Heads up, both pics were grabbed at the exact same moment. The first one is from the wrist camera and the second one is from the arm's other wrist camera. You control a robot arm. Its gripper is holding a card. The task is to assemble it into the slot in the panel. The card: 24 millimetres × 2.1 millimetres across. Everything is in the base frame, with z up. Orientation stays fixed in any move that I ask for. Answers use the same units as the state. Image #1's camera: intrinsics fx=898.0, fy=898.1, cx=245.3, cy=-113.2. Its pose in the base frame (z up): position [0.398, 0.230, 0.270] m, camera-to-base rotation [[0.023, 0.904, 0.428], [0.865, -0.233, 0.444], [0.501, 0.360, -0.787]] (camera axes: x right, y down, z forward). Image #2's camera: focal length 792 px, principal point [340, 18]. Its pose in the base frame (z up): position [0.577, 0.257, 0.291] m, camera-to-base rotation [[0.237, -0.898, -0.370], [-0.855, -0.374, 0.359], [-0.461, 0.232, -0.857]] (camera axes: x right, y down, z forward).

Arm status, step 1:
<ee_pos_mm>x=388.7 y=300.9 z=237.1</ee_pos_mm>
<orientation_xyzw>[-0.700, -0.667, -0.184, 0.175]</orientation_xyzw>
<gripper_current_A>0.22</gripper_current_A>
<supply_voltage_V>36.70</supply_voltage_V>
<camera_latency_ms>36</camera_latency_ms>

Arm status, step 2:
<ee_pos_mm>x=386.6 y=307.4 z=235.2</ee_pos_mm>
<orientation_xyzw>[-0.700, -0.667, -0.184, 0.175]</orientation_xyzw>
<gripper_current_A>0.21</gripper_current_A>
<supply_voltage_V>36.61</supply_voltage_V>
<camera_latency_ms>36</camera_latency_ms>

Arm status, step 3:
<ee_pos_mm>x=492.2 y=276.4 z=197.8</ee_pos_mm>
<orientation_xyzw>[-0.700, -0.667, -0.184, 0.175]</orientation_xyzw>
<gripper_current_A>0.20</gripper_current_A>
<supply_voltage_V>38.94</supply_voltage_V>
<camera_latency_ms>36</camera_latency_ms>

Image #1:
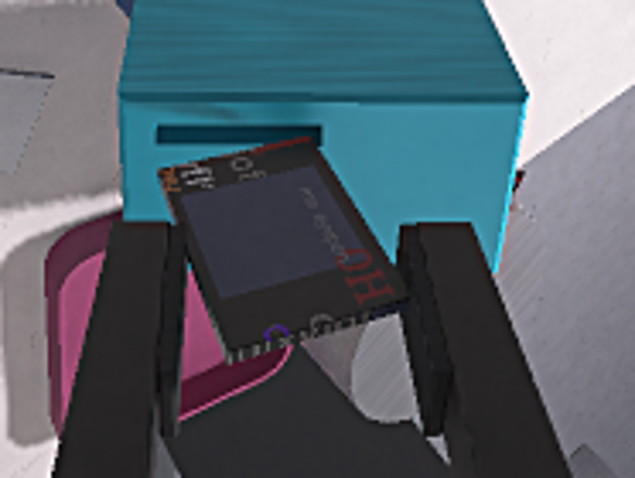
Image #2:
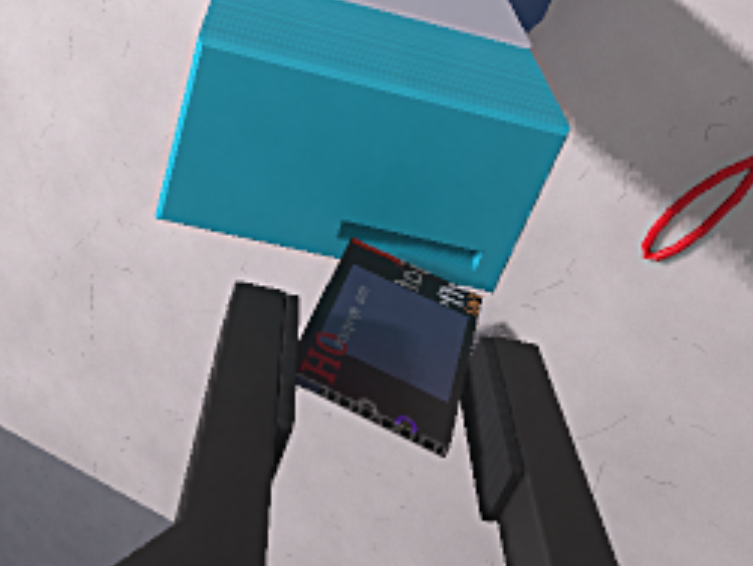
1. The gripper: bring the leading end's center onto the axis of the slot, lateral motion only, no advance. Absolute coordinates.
x=492.8 y=276.8 z=198.0
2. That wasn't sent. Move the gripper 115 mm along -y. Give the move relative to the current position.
x=0.0 y=-115.0 z=0.0
